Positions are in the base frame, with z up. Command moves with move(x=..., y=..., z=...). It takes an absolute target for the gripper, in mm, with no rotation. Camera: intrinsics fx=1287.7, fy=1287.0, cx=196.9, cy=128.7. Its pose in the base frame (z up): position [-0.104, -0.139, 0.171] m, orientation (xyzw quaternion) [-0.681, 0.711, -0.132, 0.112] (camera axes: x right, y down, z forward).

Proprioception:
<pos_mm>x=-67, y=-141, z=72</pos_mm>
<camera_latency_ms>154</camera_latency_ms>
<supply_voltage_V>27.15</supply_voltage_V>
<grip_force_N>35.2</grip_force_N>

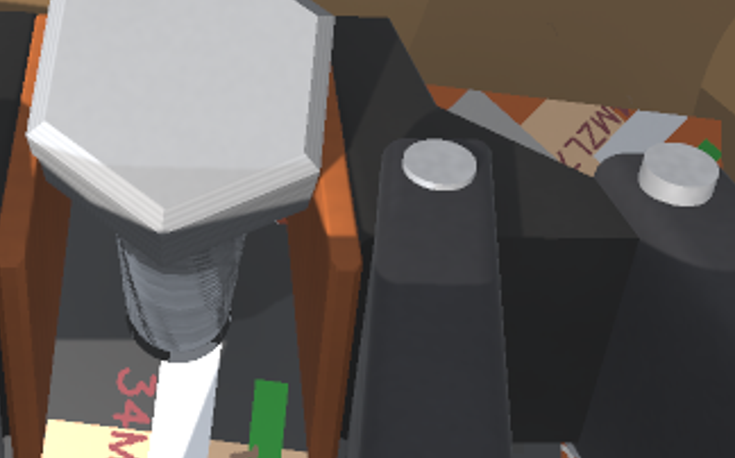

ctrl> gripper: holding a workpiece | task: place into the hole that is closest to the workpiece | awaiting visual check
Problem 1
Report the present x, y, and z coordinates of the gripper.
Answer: x=-67, y=-141, z=72
